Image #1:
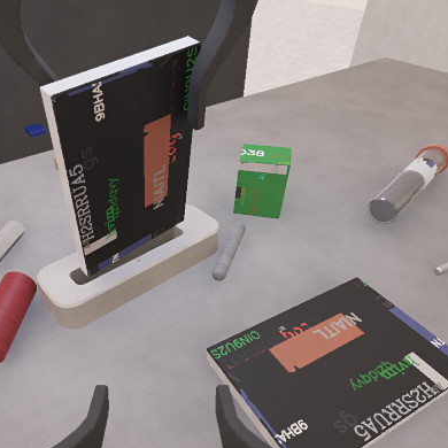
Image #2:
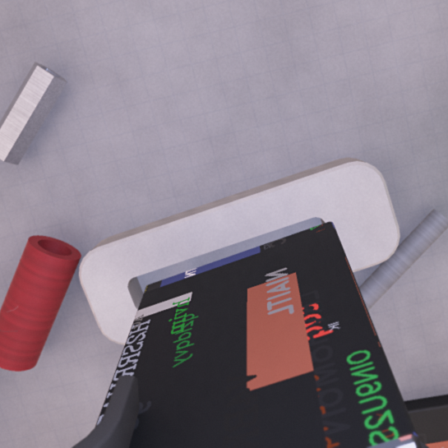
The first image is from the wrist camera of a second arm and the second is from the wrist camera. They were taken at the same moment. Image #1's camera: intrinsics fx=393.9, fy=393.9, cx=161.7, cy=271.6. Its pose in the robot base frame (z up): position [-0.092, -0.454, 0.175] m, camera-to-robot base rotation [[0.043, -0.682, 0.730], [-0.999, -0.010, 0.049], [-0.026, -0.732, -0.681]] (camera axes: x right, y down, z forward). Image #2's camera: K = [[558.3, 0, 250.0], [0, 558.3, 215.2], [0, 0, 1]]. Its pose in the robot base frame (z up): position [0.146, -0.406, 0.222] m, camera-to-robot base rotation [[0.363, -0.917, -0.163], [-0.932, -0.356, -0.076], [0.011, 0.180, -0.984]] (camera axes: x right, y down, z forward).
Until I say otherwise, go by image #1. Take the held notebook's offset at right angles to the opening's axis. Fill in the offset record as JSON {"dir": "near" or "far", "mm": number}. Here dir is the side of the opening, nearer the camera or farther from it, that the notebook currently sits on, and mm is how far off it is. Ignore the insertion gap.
{"dir": "far", "mm": 2.7}
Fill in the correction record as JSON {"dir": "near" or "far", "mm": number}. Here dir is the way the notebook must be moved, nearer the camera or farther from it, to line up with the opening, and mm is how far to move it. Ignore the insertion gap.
{"dir": "near", "mm": 2.7}
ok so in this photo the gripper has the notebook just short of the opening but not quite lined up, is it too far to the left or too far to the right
too far to the right
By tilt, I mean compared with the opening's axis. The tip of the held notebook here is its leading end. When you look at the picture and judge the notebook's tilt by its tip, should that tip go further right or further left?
The tip should go further right.
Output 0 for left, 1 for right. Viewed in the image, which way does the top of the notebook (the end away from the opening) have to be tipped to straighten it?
0
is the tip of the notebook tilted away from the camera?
yes
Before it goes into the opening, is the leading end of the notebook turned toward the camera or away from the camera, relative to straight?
away
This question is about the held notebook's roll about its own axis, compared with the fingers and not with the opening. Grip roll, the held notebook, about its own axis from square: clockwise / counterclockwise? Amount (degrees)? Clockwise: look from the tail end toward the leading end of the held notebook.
Counterclockwise, 21°
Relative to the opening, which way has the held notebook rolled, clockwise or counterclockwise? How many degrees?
Counterclockwise, 2°
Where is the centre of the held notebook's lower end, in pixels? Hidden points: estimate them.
(135, 243)
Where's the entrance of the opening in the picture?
(129, 252)
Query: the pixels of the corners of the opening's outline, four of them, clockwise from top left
(66, 273), (172, 222), (185, 232), (78, 287)
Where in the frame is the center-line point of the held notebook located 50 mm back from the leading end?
(132, 178)
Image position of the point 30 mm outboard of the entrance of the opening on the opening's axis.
(125, 211)
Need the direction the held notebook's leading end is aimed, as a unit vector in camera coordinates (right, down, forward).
[-0.02, 0.61, 0.80]
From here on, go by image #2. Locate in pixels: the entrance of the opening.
(228, 265)
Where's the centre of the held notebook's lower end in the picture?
(241, 263)
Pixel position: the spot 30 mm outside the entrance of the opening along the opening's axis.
(226, 289)
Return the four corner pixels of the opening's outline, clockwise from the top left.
(124, 280), (322, 214), (333, 249), (138, 314)
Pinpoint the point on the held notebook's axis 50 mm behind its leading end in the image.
(239, 339)
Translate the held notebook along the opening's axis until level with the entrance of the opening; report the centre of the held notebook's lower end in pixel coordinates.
(241, 260)
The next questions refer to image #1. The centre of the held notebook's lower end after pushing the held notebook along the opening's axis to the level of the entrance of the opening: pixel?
(135, 248)
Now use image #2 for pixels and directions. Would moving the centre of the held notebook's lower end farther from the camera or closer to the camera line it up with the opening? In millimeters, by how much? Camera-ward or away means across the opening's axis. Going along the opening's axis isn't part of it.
Farther, 2.1 mm
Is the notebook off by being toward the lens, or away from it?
Toward the lens, 2.1 mm.
